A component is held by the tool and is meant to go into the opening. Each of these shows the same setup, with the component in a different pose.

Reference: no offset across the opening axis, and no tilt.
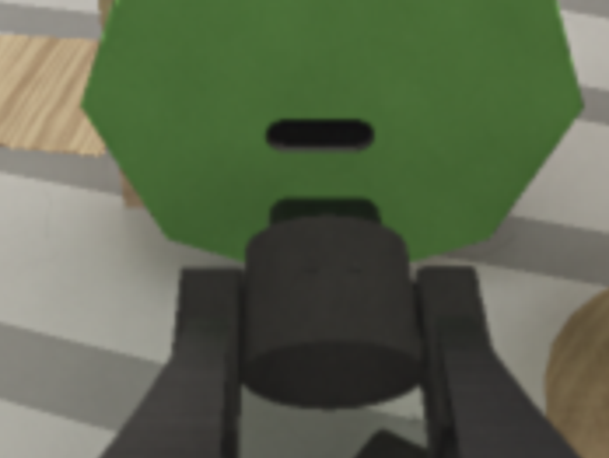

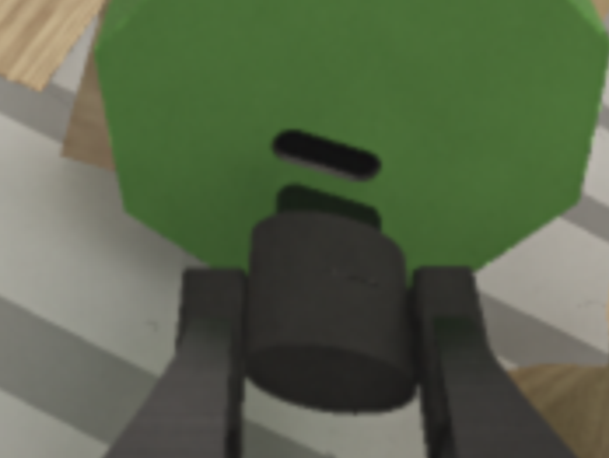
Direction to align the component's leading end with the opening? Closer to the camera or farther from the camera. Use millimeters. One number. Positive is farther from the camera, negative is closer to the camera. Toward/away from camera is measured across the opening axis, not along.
0.0

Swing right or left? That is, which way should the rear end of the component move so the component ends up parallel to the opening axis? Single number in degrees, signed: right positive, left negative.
1
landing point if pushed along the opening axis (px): x=326, y=156
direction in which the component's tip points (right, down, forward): [0.03, -0.68, 0.73]
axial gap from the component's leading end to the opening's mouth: 11.3 mm

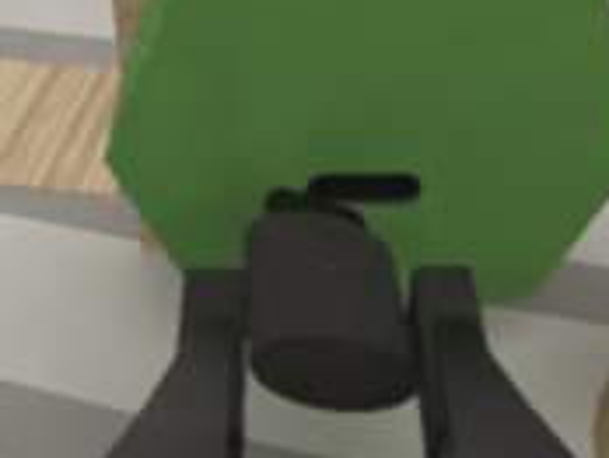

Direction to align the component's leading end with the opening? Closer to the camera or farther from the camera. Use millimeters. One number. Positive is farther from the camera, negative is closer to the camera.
0.9

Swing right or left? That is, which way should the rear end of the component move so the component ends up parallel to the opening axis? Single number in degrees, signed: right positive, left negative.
-2
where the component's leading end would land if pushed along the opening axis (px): x=313, y=190
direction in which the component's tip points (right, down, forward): [-0.06, -0.64, 0.77]
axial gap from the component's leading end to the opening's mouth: 4.5 mm

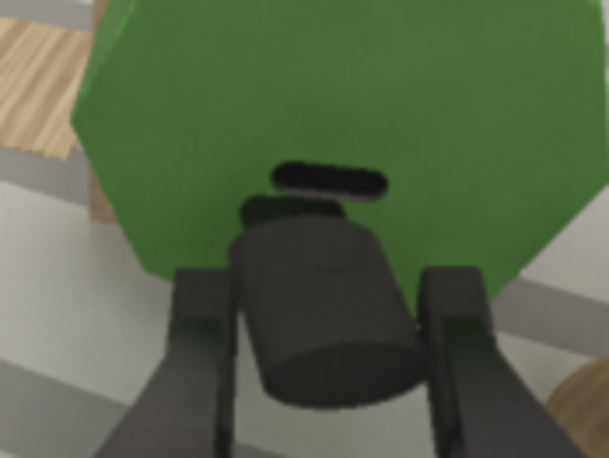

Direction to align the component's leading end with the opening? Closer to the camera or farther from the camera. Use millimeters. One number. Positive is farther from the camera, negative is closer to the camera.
-1.4

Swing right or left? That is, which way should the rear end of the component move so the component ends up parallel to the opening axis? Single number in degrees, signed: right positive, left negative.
-13
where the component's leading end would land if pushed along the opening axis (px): x=291, y=191
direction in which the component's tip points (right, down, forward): [-0.22, -0.65, 0.72]
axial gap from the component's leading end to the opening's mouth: 4.0 mm

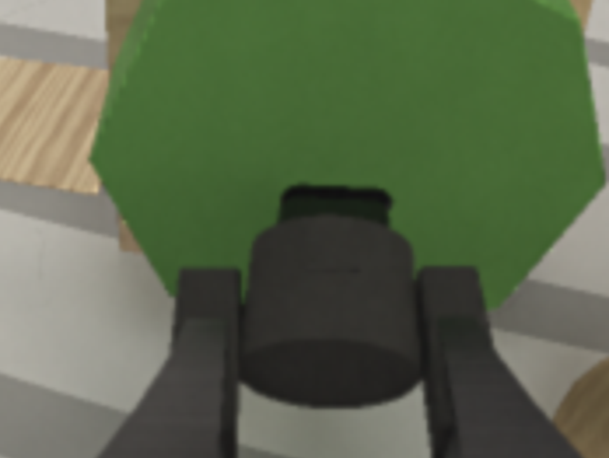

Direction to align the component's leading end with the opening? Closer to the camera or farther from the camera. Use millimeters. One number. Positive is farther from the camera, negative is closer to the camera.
5.0

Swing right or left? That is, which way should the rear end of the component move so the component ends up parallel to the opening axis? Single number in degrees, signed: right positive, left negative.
4
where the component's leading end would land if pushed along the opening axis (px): x=331, y=177
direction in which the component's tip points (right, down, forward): [0.06, -0.63, 0.78]
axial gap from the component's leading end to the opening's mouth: 8.0 mm

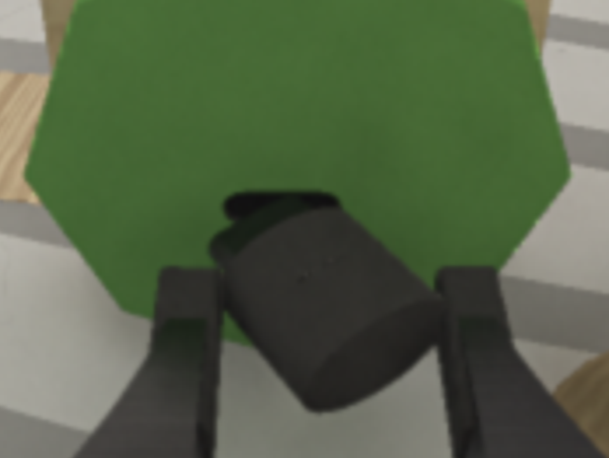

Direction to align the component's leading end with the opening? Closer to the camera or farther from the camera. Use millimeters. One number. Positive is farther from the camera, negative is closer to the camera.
0.1

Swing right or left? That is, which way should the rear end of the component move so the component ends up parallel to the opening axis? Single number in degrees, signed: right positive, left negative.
-31
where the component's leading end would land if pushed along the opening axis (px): x=255, y=207
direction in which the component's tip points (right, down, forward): [-0.51, -0.50, 0.70]
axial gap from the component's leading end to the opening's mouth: 4.1 mm

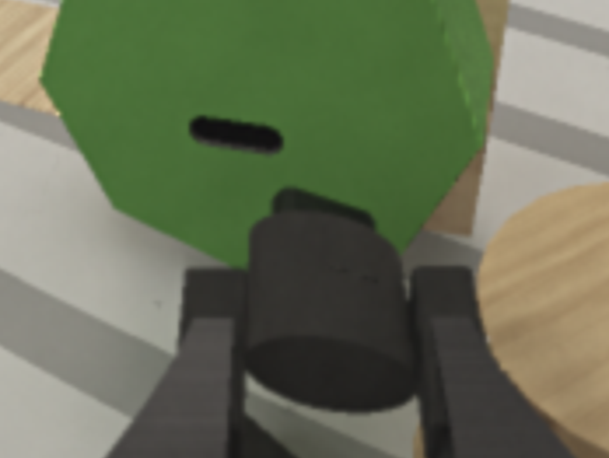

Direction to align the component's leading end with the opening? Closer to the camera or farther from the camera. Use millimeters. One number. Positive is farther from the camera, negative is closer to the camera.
15.3

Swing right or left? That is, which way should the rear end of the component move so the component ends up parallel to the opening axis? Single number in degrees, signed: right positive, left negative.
-14
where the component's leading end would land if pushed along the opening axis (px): x=357, y=110
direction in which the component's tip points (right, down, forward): [0.00, -0.64, 0.77]
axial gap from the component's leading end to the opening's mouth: 26.4 mm

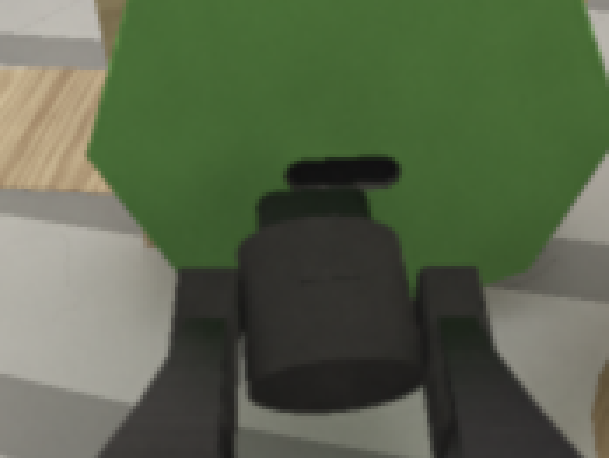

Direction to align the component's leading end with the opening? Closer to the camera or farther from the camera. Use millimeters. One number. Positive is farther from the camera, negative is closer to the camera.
1.5

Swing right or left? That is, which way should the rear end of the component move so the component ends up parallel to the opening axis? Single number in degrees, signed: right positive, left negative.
-4
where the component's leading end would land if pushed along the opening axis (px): x=310, y=168
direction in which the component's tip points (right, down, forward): [-0.09, -0.74, 0.67]
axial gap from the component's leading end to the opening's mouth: 7.2 mm
